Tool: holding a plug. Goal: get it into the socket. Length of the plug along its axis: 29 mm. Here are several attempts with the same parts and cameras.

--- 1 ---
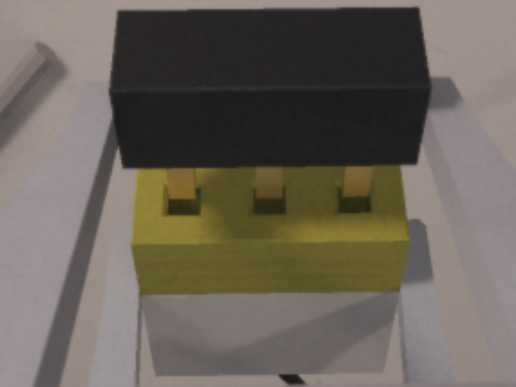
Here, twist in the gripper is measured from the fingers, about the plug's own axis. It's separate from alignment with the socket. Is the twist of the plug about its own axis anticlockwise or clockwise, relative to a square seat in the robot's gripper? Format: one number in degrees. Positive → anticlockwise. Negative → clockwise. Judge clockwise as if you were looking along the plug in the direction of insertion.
0.0
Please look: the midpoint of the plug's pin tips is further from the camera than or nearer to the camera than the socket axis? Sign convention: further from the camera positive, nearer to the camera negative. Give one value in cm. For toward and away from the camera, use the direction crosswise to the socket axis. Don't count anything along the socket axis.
0.04
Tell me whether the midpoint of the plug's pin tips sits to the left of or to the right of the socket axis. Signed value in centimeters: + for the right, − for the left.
-0.01
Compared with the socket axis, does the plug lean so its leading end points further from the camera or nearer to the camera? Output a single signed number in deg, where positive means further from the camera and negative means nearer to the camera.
0.0
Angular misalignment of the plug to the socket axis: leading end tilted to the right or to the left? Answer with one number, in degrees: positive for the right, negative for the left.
0.0
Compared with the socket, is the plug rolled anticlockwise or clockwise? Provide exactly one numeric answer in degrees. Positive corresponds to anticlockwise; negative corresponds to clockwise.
0.0
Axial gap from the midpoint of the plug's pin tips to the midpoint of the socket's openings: 0.21 cm

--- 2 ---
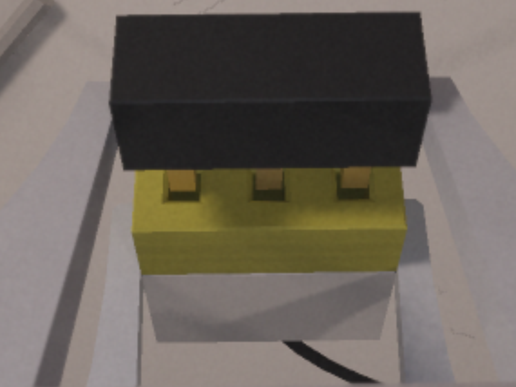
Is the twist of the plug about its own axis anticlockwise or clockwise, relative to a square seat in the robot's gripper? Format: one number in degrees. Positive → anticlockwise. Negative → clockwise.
0.0
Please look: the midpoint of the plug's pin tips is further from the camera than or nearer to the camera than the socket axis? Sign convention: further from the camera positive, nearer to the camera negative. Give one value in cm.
0.00
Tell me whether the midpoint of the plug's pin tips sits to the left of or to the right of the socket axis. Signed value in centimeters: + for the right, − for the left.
0.00
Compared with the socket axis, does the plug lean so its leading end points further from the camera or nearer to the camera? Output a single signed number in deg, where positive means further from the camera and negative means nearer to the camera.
0.0
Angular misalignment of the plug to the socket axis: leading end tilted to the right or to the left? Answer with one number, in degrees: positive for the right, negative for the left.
0.0
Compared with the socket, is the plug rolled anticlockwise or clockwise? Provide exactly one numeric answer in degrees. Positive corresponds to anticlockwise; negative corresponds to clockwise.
0.0
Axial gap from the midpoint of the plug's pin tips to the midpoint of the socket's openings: 0.16 cm

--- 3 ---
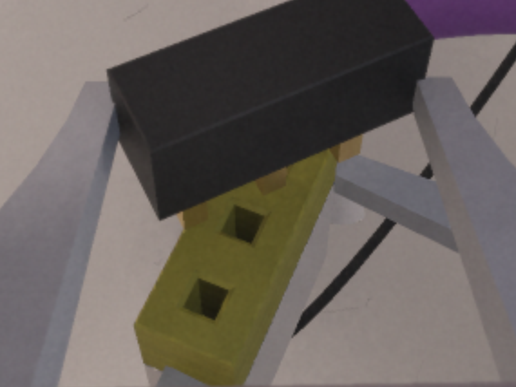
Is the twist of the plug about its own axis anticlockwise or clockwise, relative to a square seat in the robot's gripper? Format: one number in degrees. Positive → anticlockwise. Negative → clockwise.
26.1
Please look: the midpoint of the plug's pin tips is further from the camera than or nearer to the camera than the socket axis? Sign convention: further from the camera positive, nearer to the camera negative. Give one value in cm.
0.60
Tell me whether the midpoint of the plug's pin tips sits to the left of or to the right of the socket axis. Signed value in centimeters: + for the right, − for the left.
0.37
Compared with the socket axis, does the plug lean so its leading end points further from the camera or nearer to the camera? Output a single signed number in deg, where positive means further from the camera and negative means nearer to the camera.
-1.8
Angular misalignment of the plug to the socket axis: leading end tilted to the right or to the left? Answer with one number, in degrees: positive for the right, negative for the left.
-0.8
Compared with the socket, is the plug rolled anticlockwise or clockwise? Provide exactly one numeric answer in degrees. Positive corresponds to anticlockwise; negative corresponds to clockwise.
-39.9
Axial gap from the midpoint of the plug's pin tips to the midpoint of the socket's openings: 0.05 cm

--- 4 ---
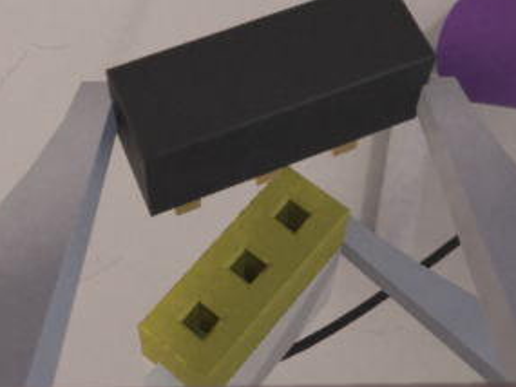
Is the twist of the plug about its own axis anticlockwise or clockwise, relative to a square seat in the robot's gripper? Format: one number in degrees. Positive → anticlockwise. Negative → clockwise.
22.6
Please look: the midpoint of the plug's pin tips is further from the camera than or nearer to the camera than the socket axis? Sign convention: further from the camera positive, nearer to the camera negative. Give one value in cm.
0.15
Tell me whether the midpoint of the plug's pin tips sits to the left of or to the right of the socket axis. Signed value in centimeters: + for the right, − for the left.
0.13
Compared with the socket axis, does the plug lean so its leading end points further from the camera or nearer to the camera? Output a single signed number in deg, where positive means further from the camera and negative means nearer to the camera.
2.2
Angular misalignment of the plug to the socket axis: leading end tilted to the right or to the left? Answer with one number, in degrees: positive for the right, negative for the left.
-0.3
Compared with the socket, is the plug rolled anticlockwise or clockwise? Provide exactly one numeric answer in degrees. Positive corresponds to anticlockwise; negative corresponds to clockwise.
-27.7
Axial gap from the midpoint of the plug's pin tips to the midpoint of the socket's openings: 3.00 cm
